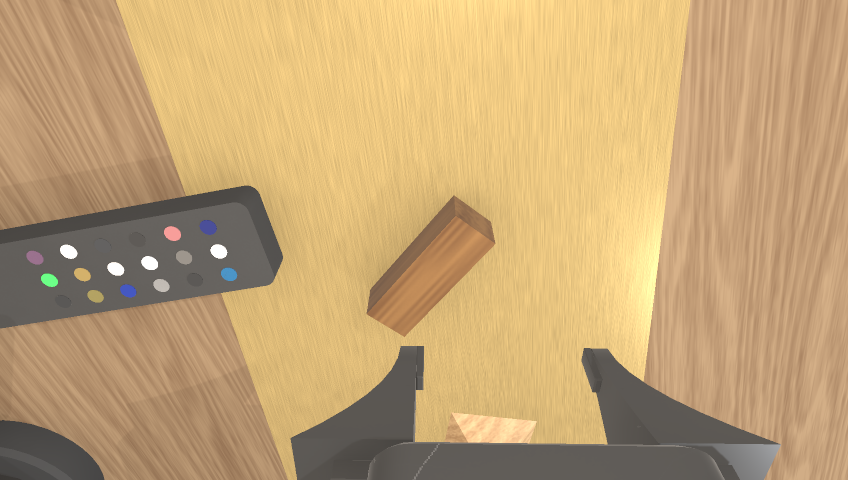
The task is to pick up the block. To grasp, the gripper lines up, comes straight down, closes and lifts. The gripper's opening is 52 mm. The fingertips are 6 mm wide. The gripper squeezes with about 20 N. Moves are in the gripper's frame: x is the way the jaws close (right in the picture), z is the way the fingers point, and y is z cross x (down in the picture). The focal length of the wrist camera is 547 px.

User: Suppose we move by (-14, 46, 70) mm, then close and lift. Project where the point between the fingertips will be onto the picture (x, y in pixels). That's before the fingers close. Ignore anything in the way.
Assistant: (449, 326)

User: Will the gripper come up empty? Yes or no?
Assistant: Yes

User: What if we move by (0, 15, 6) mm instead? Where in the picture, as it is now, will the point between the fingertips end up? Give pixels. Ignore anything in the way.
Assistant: (497, 374)

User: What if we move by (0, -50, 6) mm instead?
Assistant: (514, 207)

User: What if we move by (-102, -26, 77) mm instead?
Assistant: (248, 181)

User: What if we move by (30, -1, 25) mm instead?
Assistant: (576, 307)
